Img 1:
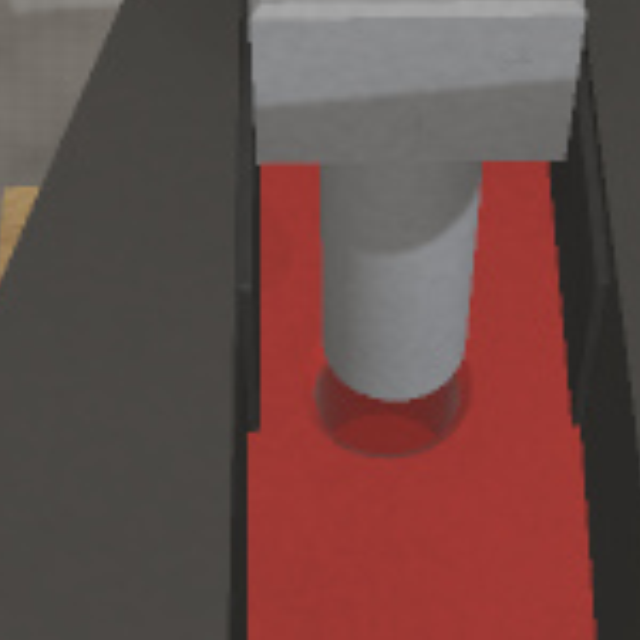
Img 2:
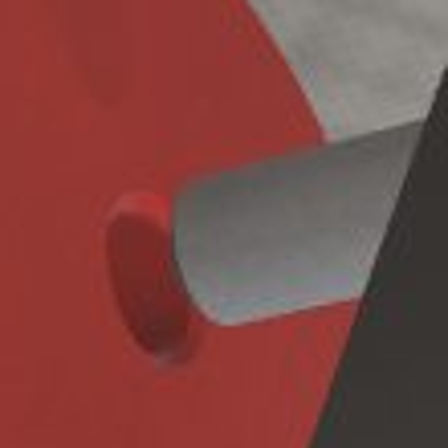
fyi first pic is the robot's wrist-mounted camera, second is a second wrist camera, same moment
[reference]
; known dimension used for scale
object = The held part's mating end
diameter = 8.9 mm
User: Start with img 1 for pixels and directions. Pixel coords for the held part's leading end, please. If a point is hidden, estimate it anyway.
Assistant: (393, 346)
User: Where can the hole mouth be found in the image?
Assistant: (387, 385)
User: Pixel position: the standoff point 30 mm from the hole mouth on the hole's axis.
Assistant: (397, 88)
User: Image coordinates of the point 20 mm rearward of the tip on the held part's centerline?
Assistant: (401, 166)
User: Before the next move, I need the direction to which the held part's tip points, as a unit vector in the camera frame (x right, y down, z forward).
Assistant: [0.00, 0.60, 0.80]
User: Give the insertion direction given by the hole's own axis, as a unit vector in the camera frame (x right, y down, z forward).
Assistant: [0.00, 0.63, 0.78]
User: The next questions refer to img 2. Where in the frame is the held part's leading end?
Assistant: (200, 255)
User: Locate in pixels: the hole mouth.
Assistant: (158, 278)
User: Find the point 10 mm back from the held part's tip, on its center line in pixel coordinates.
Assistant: (347, 219)
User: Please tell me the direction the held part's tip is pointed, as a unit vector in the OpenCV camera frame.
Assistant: [-0.92, 0.22, 0.33]
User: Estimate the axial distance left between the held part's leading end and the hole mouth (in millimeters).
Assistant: 2.5
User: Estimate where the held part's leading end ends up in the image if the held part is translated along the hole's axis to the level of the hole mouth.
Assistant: (164, 265)
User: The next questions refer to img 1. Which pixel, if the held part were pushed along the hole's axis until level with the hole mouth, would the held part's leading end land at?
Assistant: (392, 367)
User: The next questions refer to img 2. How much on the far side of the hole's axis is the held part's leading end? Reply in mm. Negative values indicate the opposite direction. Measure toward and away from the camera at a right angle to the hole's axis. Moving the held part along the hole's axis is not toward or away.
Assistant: 1.2
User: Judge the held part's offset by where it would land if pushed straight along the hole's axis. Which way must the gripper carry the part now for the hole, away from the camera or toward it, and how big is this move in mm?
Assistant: Toward the camera, 1.2 mm.
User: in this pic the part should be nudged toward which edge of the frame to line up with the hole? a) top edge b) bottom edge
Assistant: b
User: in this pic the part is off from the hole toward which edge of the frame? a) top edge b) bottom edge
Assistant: a
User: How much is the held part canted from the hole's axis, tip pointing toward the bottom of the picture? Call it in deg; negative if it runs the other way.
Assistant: -2
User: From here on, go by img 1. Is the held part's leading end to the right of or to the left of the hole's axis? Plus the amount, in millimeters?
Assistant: 0.3 mm right
